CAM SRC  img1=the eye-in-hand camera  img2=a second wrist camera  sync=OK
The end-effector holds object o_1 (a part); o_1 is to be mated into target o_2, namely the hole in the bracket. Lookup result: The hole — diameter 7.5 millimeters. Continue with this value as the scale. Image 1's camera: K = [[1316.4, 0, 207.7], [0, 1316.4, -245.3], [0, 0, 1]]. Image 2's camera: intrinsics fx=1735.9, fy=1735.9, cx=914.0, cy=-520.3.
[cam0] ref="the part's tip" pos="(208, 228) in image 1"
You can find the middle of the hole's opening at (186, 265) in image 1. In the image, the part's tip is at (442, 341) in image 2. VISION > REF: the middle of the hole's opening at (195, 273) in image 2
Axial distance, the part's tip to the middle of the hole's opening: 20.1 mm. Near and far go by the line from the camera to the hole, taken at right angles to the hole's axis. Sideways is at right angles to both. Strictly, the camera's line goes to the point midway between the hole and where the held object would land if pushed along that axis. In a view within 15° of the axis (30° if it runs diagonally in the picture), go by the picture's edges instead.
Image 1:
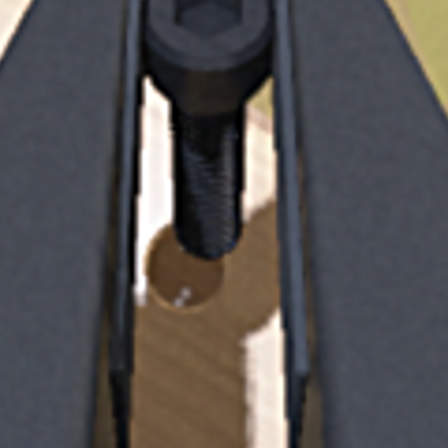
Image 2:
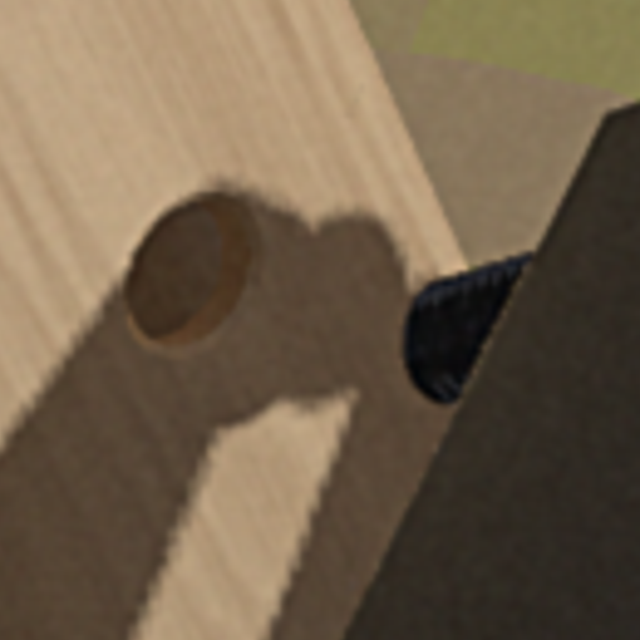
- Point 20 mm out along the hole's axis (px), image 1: (187, 218)
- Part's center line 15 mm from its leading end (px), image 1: (208, 126)
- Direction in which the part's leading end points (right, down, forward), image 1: [0.00, 0.75, 0.66]
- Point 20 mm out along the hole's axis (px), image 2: (424, 311)
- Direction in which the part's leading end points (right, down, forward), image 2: [-0.83, 0.40, 0.40]
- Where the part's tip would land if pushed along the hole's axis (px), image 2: (212, 300)
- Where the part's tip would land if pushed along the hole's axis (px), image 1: (203, 274)
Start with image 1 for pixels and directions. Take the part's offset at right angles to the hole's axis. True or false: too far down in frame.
True
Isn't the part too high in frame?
No
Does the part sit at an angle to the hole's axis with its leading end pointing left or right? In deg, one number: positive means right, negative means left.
+1
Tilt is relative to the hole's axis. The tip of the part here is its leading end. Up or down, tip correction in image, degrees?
Up 17°
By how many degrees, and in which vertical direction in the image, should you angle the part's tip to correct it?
17° up
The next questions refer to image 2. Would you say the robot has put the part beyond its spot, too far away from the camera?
Yes
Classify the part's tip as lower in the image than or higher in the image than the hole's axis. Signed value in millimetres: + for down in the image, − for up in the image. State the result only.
+1
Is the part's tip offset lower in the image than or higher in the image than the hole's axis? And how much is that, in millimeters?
1 mm lower
